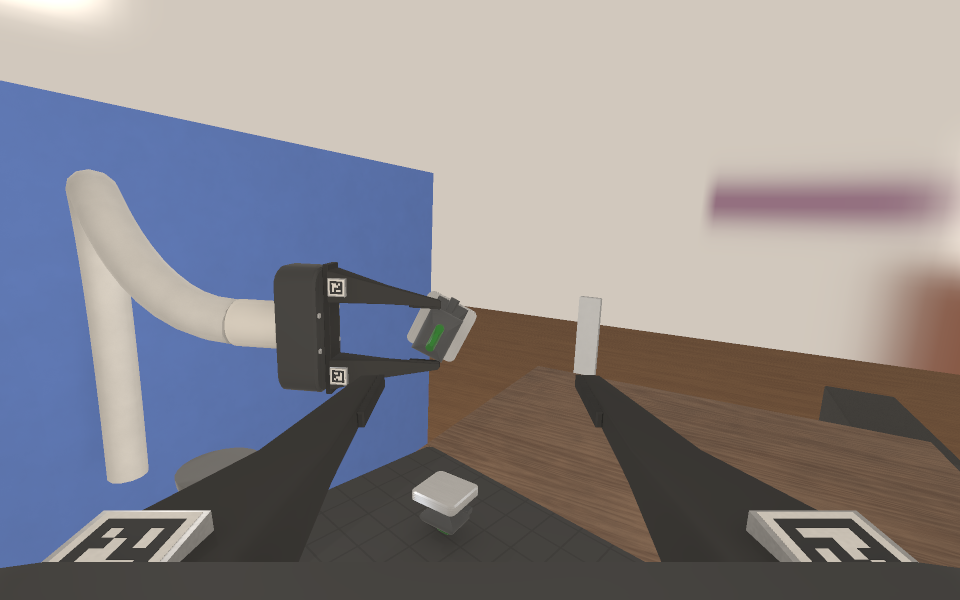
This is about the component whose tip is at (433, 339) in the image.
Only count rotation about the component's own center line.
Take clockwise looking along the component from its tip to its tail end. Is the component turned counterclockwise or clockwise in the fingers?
clockwise

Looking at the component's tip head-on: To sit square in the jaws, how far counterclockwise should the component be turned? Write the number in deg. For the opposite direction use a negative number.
25.4

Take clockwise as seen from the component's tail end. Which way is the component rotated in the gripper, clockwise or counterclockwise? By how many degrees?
25.4 degrees counterclockwise

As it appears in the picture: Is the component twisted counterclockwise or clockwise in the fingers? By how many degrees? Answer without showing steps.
25.4 degrees clockwise
